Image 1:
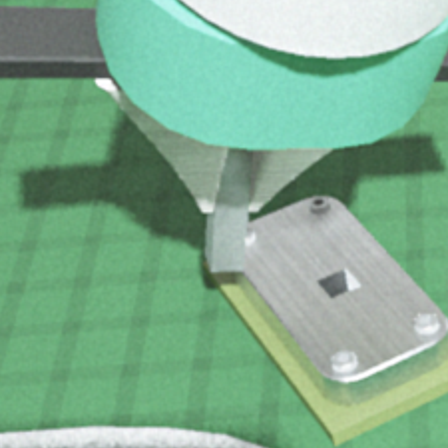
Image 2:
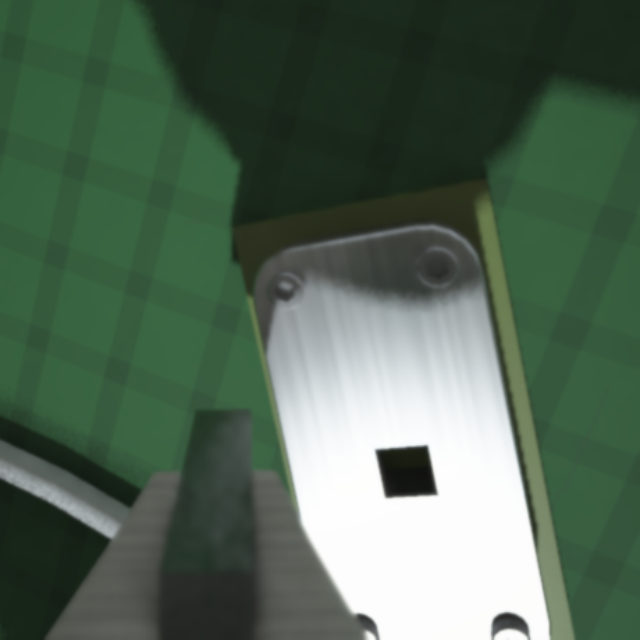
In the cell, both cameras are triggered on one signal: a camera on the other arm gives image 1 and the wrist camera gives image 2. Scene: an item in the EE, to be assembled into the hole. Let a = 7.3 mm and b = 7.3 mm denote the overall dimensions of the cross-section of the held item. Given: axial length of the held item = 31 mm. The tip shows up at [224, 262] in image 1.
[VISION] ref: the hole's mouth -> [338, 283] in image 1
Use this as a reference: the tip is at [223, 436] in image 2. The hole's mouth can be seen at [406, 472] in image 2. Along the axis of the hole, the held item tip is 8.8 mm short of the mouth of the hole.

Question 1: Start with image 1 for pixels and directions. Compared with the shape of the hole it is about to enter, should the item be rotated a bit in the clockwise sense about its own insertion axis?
No
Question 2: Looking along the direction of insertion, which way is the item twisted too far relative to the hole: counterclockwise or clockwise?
clockwise
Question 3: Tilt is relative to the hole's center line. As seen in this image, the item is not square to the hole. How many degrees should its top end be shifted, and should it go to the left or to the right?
15.0 degrees, to the left
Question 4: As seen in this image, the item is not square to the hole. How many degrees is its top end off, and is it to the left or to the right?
15.0 degrees, to the right
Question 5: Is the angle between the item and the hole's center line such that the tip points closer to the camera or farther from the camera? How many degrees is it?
4.9° closer
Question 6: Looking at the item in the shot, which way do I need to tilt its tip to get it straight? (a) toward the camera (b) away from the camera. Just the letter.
b
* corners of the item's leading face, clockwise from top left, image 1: [205, 254], [237, 252], [243, 270], [211, 271]
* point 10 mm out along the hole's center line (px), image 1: [332, 249]
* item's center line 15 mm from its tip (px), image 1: [228, 203]
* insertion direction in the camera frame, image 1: [0.08, 0.69, 0.72]
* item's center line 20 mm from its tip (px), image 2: [214, 530]
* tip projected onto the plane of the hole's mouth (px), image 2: [242, 406]
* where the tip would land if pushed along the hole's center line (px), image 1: [232, 292]
